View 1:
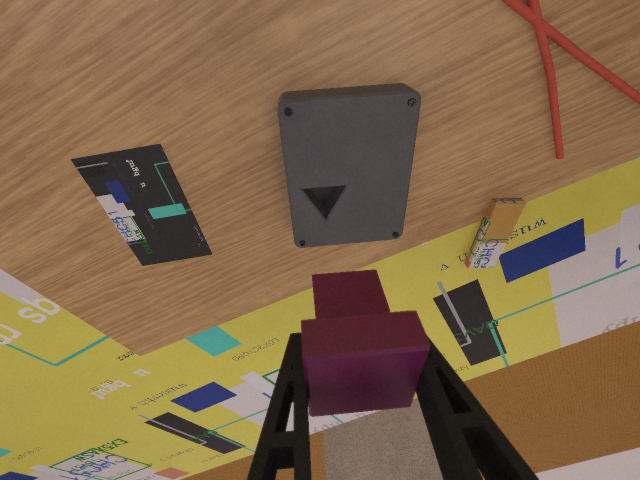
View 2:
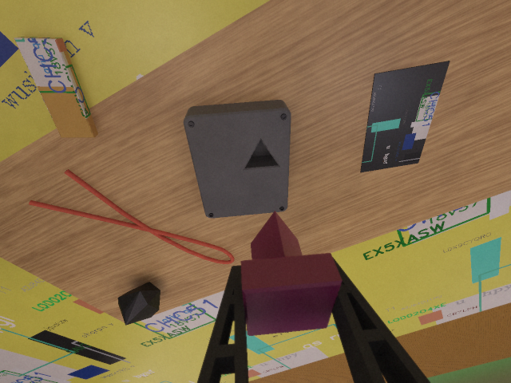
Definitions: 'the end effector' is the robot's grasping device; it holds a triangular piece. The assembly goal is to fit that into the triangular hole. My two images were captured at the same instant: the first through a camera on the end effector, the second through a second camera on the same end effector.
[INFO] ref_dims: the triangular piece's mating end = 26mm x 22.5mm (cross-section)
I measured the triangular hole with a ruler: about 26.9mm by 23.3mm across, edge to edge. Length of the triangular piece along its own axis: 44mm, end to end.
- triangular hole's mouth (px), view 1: (324, 199)
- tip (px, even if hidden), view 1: (343, 283)
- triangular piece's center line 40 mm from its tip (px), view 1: (361, 374)
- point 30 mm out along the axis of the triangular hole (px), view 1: (330, 226)
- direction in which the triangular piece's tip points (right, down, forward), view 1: [-0.08, -0.60, 0.80]
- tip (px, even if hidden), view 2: (274, 230)
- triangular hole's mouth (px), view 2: (261, 158)
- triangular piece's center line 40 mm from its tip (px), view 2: (288, 303)
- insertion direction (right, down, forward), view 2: [-0.08, -0.60, 0.80]
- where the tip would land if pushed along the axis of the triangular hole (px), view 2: (260, 160)
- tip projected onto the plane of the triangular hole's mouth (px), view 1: (326, 196)

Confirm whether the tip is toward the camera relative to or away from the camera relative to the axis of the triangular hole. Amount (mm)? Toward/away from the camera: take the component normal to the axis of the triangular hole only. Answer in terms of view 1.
toward, 1.5 mm

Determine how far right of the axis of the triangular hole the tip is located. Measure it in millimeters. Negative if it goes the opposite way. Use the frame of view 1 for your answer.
1.0

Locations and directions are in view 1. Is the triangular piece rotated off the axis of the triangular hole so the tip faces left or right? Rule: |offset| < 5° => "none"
none

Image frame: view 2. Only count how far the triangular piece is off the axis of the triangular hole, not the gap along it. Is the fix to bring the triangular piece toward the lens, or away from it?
Toward the lens, 1.5 mm.

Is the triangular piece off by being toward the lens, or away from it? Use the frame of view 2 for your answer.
Away from the lens, 1.5 mm.
